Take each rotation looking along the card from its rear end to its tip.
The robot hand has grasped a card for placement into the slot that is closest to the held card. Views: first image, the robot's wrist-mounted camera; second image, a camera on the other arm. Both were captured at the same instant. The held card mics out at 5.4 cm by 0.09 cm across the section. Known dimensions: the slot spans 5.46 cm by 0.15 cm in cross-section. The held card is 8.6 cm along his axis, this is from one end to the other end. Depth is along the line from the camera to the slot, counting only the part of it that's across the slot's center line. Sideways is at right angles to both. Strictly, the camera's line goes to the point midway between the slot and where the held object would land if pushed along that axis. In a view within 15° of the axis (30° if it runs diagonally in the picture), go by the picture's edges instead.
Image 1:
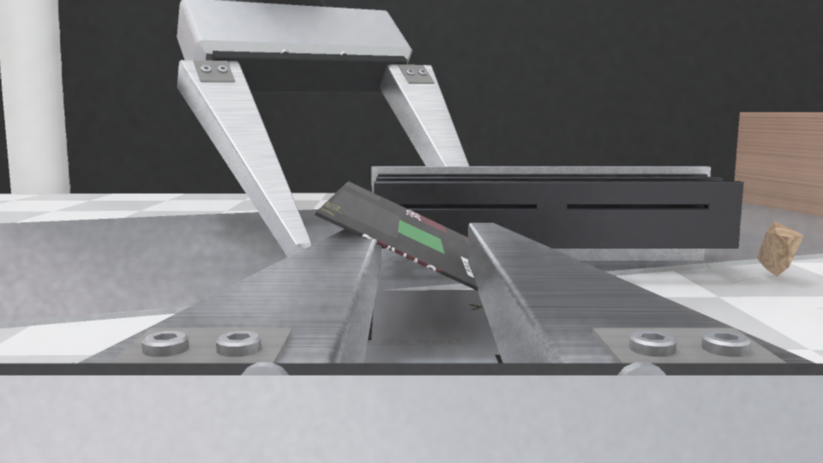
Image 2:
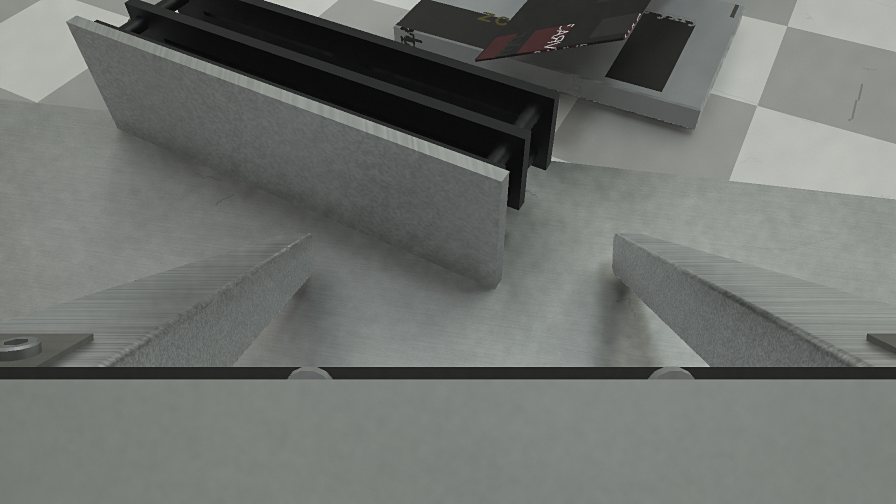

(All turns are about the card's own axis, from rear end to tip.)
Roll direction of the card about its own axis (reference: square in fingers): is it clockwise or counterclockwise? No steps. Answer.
Clockwise
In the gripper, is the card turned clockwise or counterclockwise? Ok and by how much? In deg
Clockwise, 25 degrees
